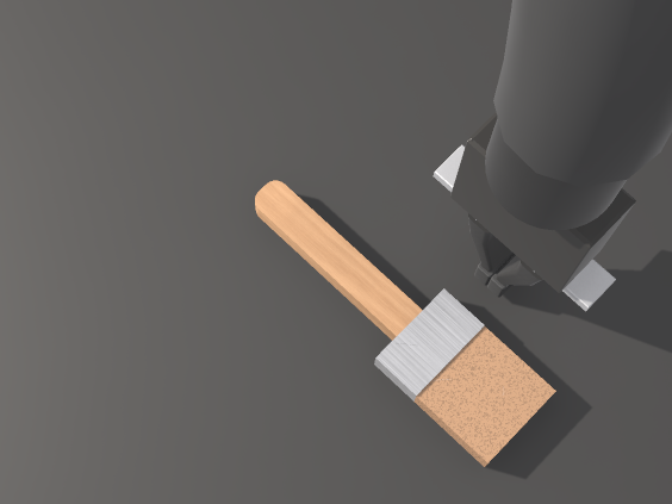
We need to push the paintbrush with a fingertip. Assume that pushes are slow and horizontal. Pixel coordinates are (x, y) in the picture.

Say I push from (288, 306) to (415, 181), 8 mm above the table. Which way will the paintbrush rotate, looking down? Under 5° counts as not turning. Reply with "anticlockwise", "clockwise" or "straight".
clockwise
